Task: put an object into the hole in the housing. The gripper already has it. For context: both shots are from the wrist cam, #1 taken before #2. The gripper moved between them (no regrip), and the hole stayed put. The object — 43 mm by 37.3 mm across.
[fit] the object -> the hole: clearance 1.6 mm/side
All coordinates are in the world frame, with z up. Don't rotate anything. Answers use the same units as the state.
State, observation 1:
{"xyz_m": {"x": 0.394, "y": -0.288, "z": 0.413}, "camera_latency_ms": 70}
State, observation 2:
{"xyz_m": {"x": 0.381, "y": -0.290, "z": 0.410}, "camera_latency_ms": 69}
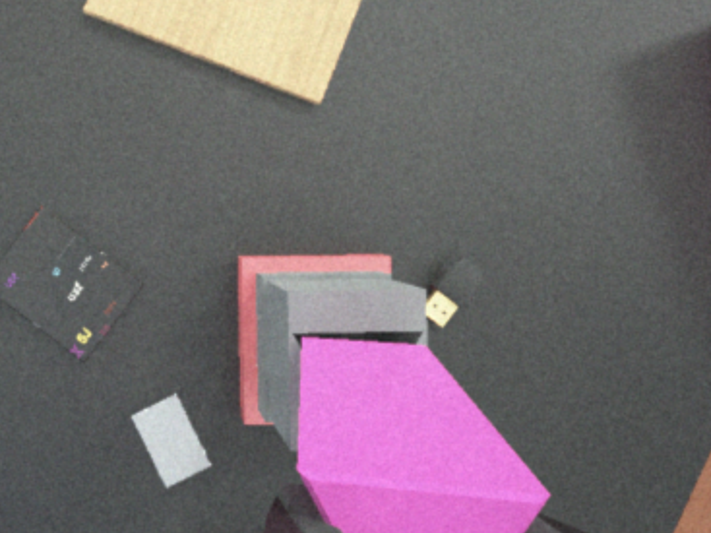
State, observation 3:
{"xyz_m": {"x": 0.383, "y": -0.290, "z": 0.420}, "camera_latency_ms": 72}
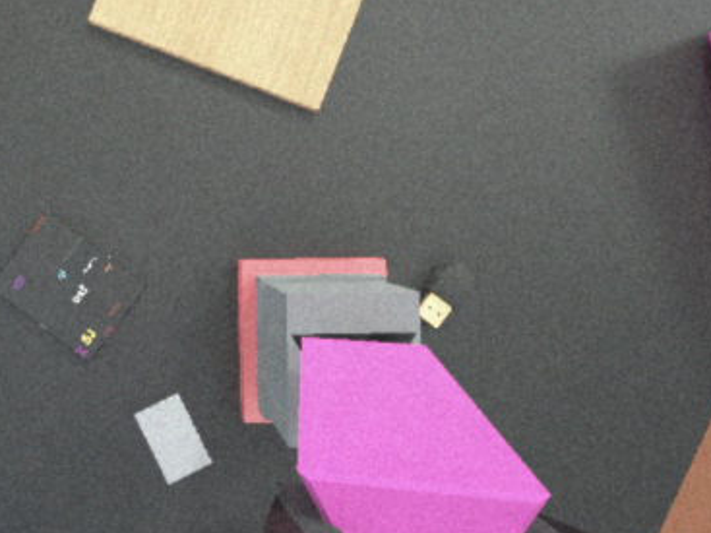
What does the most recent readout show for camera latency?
72 ms
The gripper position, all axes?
{"x": 0.383, "y": -0.290, "z": 0.420}
